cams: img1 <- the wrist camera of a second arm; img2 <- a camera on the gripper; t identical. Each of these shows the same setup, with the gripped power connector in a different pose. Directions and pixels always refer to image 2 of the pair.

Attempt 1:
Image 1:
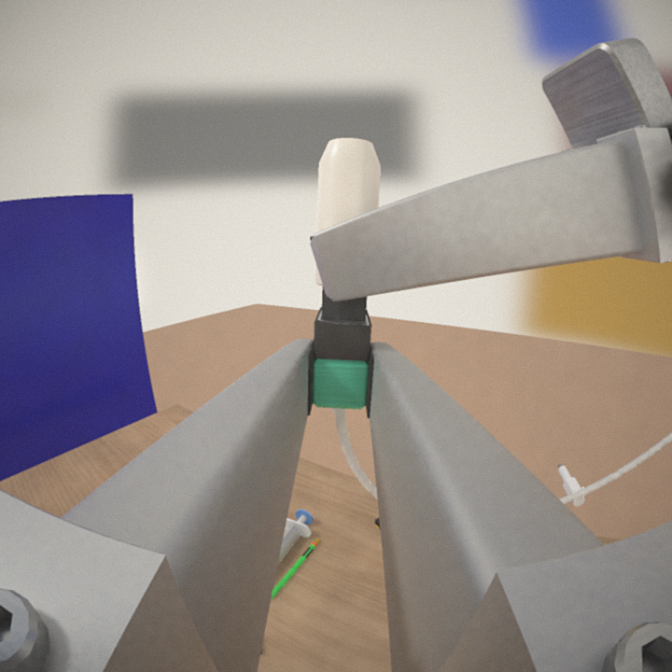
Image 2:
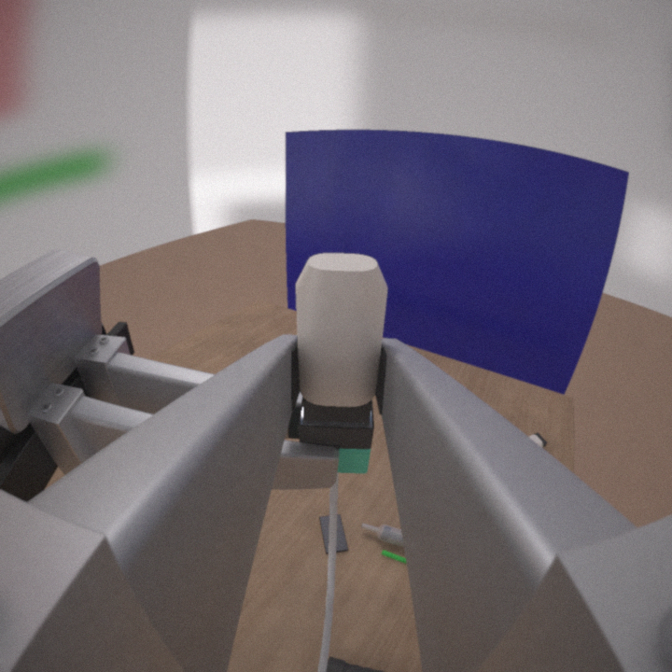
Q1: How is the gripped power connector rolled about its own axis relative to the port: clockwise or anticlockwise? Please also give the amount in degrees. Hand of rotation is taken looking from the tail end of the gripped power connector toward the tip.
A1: 0°
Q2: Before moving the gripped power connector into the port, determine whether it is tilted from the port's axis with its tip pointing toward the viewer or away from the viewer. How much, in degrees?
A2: 0°
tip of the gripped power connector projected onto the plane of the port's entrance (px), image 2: (336, 410)

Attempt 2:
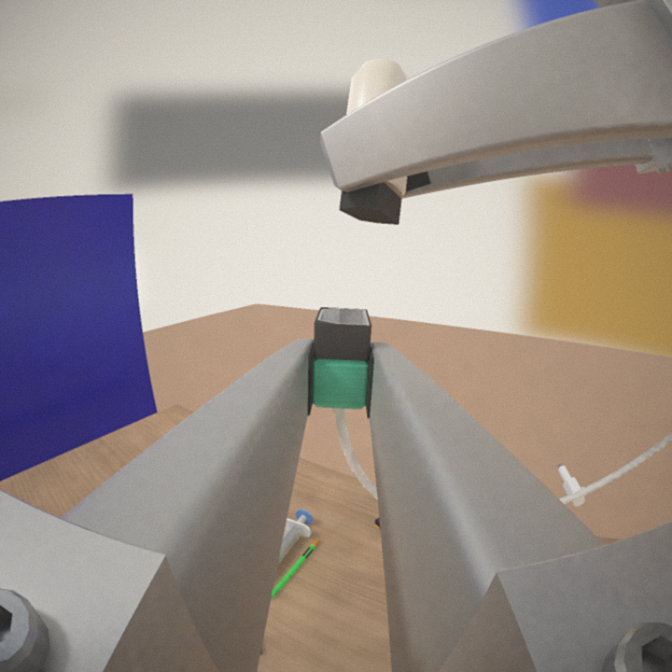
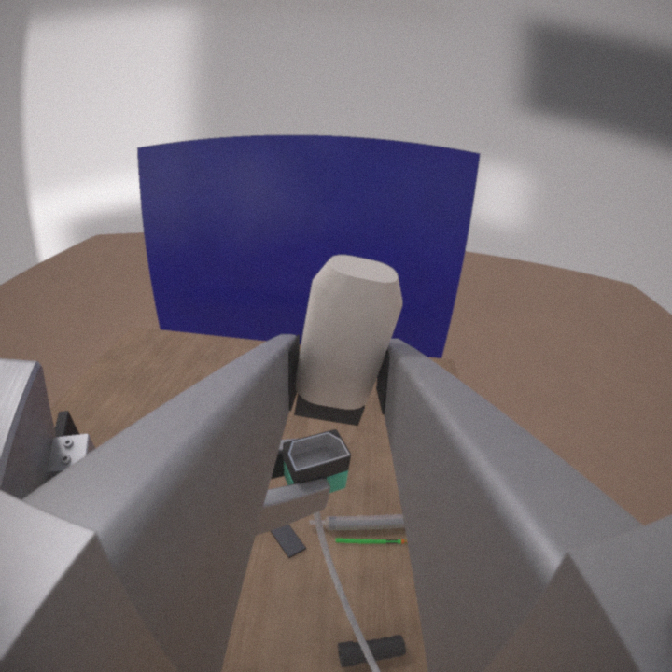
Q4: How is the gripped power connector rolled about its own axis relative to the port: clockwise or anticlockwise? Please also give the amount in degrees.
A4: clockwise, 26°
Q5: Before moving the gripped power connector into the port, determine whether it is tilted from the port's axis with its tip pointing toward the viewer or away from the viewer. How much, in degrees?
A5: away, 2°
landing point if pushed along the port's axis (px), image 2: (322, 460)

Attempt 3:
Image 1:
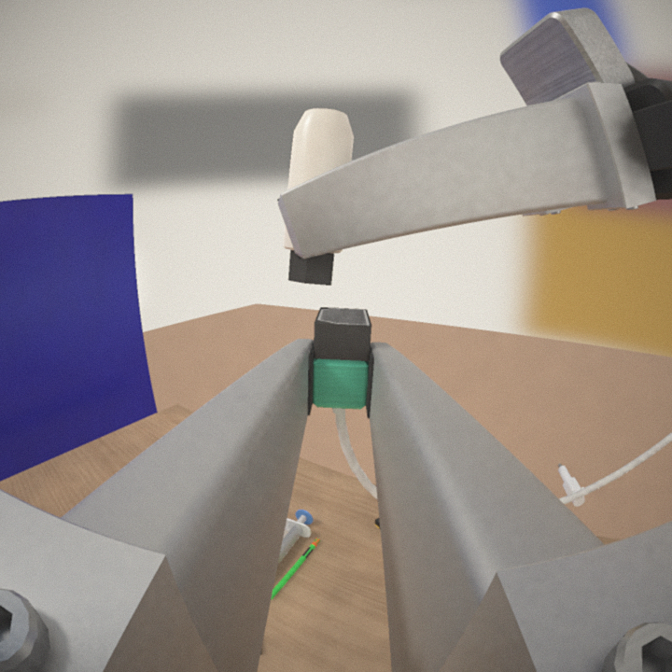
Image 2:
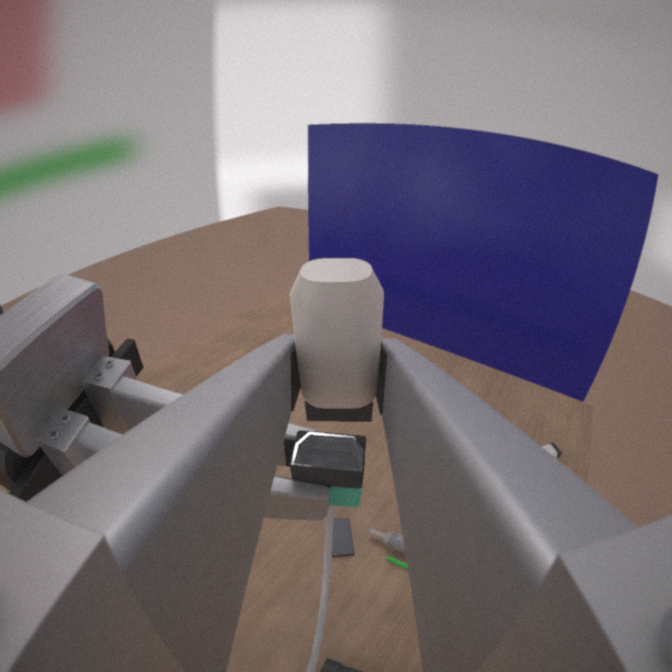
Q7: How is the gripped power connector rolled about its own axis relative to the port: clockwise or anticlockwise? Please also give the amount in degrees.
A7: anticlockwise, 4°
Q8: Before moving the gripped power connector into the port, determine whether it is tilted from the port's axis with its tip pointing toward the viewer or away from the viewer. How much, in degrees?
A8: away, 3°
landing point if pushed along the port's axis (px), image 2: (339, 427)

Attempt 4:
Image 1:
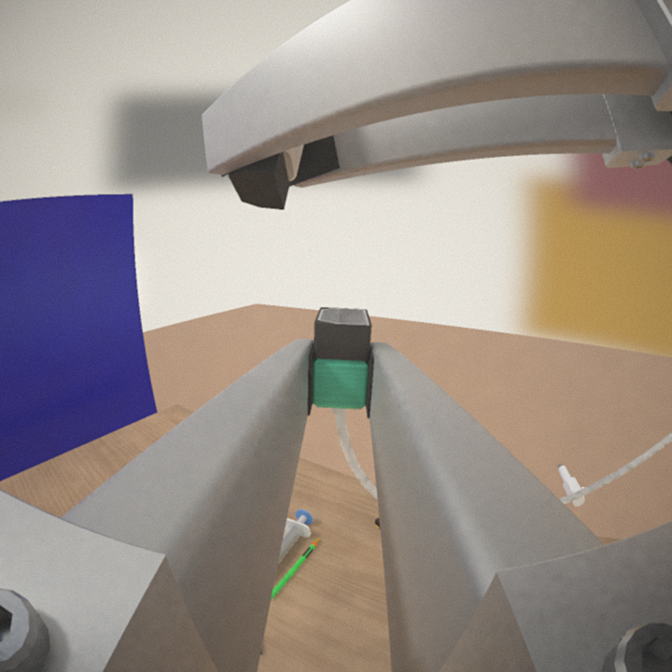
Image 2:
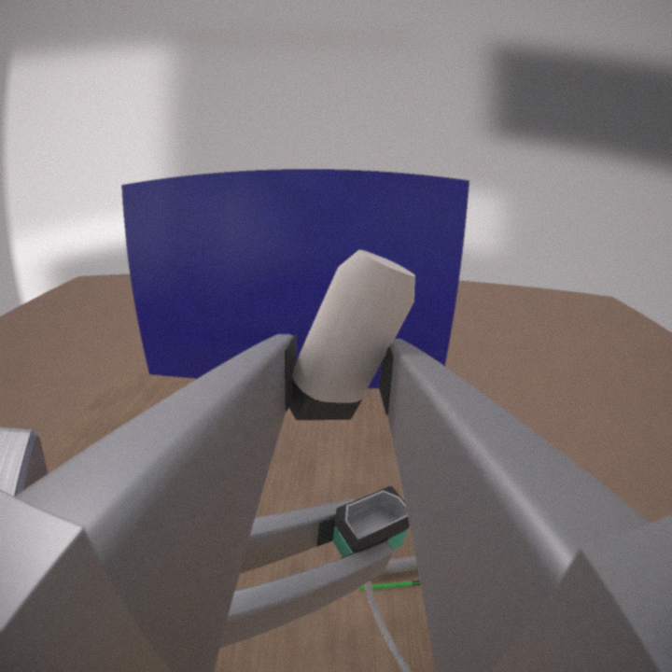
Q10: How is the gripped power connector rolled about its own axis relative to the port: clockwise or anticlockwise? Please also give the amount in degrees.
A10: anticlockwise, 1°
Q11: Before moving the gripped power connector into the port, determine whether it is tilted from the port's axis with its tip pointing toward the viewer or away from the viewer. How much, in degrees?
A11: toward, 6°
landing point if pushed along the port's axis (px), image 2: (314, 477)
